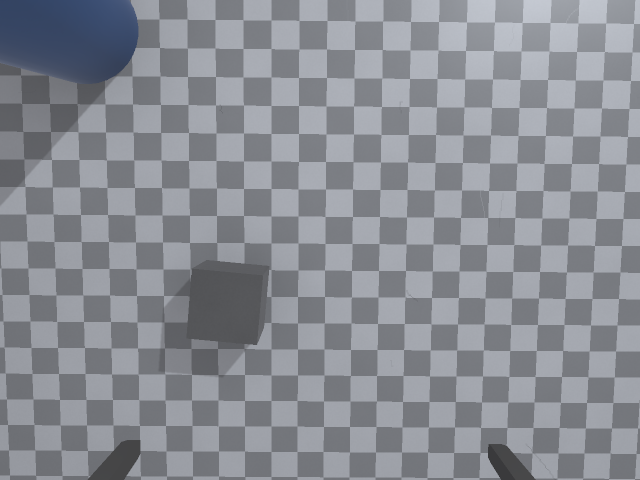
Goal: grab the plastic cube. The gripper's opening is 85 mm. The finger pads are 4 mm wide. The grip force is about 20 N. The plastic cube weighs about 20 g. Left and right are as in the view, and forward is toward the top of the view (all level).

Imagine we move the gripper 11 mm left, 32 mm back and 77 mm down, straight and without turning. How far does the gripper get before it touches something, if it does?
All the way

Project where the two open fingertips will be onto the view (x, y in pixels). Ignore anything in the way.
[180, 432] and [396, 434]

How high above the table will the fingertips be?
33 mm
